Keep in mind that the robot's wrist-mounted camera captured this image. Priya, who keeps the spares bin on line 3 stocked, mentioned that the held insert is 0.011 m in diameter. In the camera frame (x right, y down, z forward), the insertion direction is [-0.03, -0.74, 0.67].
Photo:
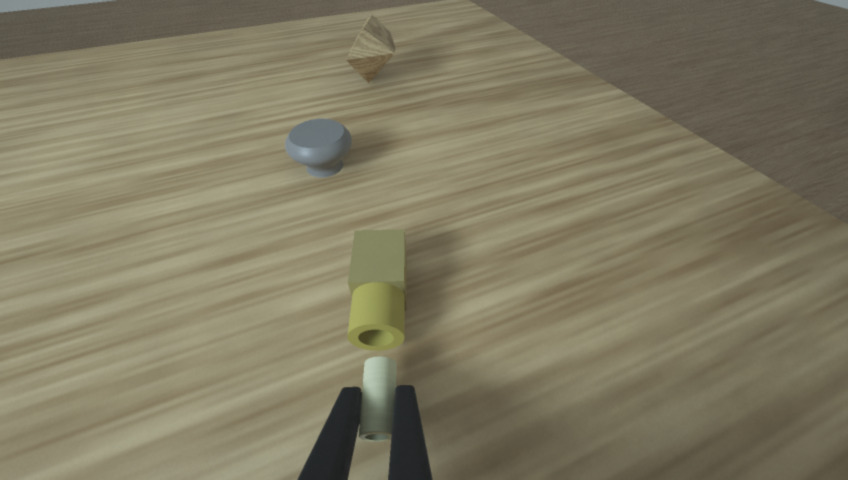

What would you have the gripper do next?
Move the held insert 2 mm left and 1 mm farther from the camera. Then guide it straight in.
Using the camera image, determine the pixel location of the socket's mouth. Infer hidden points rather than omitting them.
[376, 338]
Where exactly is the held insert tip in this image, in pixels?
[380, 363]
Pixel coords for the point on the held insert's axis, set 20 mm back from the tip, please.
[377, 426]
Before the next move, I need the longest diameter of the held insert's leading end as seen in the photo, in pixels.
32 px
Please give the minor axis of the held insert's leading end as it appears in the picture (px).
13 px
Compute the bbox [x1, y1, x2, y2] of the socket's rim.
[358, 329, 393, 346]
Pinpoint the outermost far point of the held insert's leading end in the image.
[380, 369]
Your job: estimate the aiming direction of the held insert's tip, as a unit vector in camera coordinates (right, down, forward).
[-0.03, -0.74, 0.67]
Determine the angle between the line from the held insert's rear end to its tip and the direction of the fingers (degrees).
33°
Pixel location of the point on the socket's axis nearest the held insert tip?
[374, 365]
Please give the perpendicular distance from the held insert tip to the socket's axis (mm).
3 mm
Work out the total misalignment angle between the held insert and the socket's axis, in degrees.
0°
